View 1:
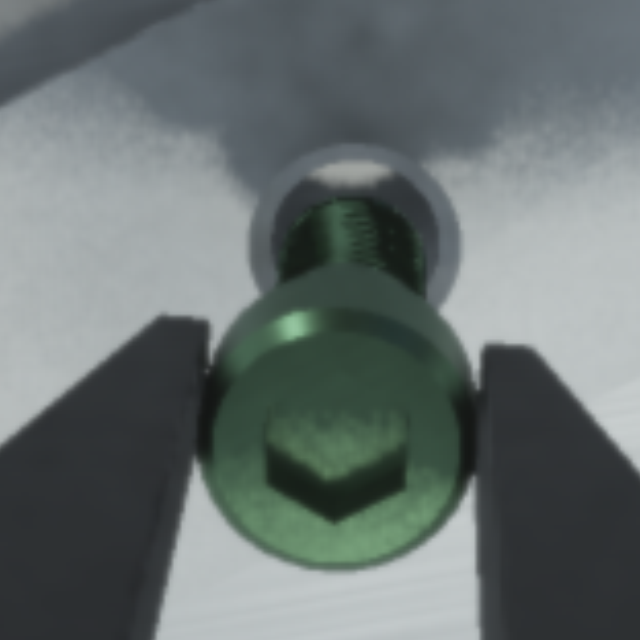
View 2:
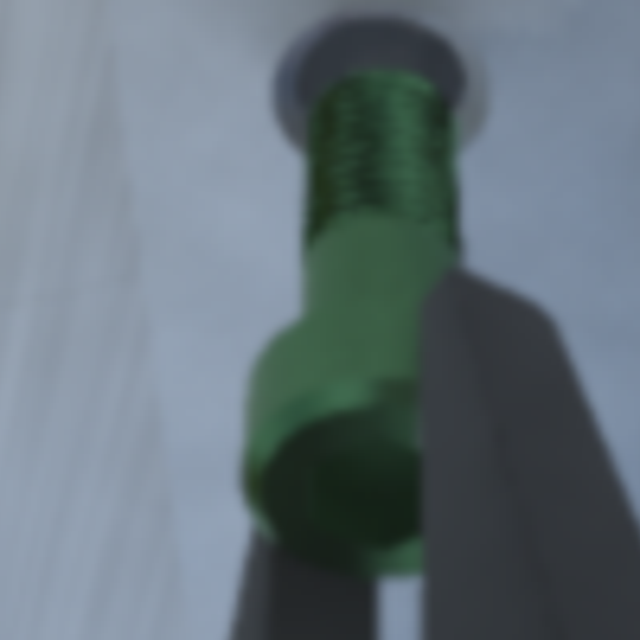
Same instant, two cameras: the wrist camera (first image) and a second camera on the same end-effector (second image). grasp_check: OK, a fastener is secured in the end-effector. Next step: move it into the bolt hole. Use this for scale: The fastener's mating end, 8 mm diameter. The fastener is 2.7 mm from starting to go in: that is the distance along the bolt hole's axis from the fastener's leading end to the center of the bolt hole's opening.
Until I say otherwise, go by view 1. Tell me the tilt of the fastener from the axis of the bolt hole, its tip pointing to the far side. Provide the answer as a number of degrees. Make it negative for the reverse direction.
0
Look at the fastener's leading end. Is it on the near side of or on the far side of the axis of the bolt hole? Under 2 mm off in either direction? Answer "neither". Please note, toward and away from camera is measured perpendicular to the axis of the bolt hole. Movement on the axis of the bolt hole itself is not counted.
neither
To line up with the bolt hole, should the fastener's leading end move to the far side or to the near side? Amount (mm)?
0 mm
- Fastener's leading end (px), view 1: (353, 262)
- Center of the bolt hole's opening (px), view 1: (354, 247)
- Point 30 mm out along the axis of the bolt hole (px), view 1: (336, 450)
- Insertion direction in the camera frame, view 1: [-0.03, -0.26, 0.96]
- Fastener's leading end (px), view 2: (381, 126)
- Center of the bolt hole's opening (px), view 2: (381, 96)
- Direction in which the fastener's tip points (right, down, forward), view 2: [0.02, -0.70, 0.72]
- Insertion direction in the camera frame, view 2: [0.02, -0.70, 0.72]
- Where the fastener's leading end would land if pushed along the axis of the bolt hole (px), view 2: (380, 96)
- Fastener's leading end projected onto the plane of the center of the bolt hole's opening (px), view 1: (355, 247)
